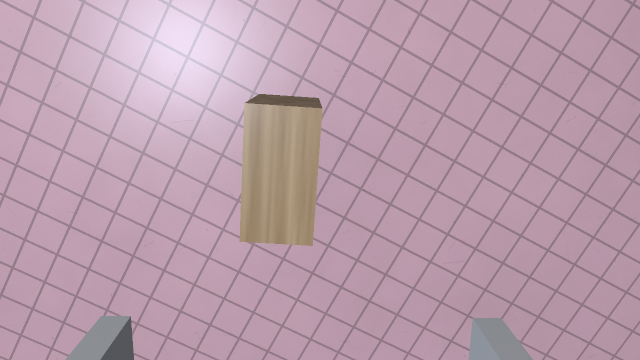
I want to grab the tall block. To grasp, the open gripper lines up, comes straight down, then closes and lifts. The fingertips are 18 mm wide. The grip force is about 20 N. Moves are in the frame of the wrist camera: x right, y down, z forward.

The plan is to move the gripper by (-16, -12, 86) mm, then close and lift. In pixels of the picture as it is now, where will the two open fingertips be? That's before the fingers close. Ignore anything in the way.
(176, 247) and (364, 248)

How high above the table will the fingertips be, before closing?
65 mm

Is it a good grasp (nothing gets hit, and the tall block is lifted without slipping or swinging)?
No

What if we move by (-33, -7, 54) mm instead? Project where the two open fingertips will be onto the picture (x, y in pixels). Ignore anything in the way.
(95, 275) and (321, 276)

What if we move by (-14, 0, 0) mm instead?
(72, 353) and (409, 354)
